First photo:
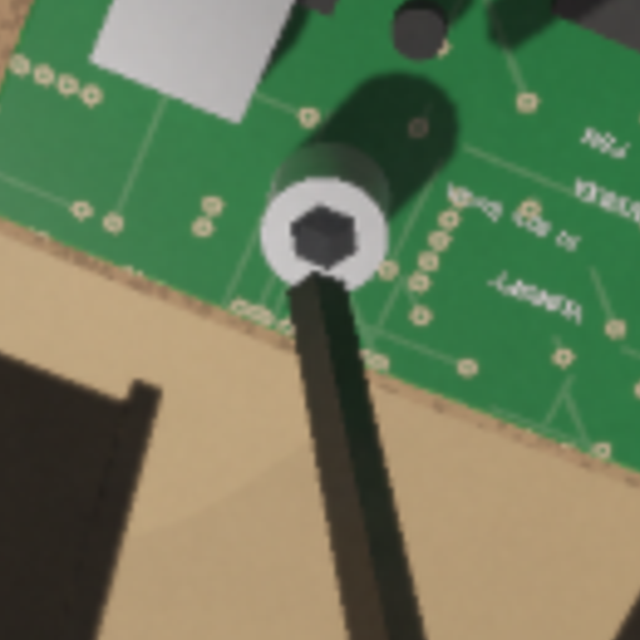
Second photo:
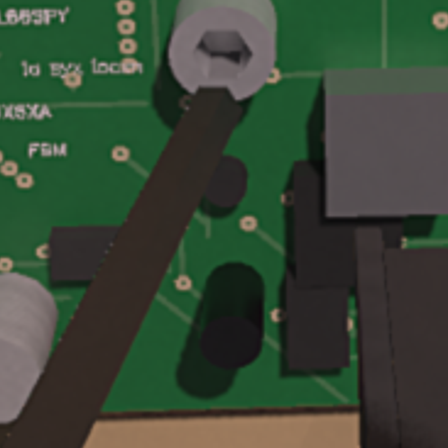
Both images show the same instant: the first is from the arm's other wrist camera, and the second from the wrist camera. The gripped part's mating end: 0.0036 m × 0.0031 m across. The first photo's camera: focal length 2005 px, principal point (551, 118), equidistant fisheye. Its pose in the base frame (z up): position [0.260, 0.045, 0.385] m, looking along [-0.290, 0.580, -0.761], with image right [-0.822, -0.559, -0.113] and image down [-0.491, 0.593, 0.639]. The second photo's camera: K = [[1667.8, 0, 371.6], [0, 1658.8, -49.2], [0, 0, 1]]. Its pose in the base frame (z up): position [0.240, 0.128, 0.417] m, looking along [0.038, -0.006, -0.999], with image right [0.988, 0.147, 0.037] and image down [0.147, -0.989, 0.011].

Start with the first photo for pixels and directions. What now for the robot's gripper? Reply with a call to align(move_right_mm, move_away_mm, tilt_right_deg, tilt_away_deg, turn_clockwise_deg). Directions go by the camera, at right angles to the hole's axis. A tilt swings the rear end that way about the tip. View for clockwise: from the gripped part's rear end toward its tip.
align(-0.1, 0.1, -10, -3, 1)
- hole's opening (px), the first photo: (324, 237)
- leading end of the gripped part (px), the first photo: (317, 297)
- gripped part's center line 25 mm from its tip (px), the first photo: (379, 605)
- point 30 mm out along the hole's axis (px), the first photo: (280, 537)
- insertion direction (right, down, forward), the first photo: [-0.04, -0.36, 0.93]
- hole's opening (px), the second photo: (222, 54)
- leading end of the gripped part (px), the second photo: (215, 107)
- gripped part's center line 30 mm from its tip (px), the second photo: (65, 401)
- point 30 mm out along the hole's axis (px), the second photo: (196, 311)
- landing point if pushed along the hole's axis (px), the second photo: (220, 56)
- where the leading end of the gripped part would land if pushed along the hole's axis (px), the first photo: (326, 236)
